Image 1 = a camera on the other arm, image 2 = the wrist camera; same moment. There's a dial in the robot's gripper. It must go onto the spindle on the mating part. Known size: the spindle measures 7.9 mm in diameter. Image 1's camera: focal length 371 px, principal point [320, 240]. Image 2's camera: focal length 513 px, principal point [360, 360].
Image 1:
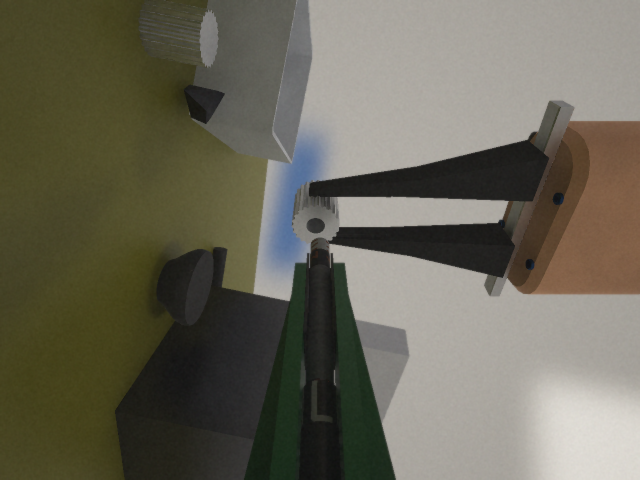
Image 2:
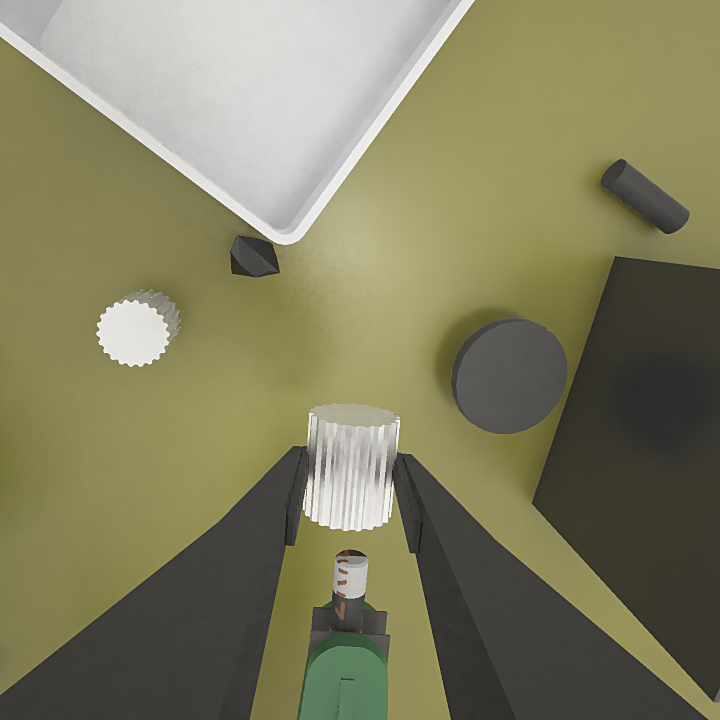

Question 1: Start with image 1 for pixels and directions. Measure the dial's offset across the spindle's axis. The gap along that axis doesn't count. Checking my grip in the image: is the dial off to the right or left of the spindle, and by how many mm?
Left, 1.9 mm
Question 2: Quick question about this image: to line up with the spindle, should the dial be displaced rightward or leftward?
It should be displaced rightward.
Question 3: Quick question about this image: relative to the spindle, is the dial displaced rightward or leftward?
It's displaced leftward.
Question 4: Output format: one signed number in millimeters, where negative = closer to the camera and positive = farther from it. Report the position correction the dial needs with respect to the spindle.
2.1
